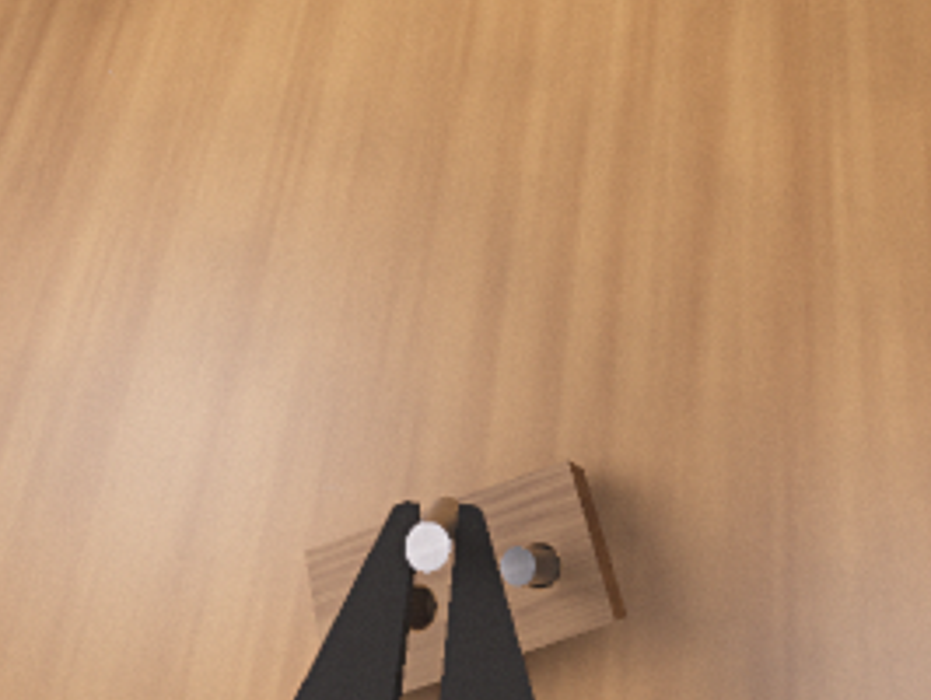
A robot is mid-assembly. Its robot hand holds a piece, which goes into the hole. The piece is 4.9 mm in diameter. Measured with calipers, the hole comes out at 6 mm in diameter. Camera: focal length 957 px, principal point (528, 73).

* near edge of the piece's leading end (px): (463, 514)
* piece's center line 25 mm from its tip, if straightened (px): (385, 505)
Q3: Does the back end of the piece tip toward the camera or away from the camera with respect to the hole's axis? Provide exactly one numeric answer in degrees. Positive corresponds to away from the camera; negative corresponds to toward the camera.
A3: -12.8
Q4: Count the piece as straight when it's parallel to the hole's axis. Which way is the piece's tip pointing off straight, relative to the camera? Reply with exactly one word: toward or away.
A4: away
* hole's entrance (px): (417, 607)
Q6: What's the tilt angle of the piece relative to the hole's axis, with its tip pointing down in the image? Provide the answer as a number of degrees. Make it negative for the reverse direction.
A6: -8.5
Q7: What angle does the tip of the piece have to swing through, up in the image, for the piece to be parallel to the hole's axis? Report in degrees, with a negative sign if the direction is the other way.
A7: -8.5
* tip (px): (446, 515)
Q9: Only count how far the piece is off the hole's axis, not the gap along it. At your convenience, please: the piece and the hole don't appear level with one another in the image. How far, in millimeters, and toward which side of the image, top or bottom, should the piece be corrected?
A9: Toward the bottom, 12.1 mm
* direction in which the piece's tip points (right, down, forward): [-0.01, 0.32, 0.95]
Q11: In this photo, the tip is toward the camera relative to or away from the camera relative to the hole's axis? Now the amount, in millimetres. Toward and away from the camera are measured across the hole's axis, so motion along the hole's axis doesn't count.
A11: toward, 9.9 mm
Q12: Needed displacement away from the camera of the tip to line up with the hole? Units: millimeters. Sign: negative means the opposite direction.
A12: 9.9
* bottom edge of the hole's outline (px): (416, 630)
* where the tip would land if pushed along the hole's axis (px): (482, 521)
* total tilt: 15.4 deg
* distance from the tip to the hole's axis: 15.6 mm
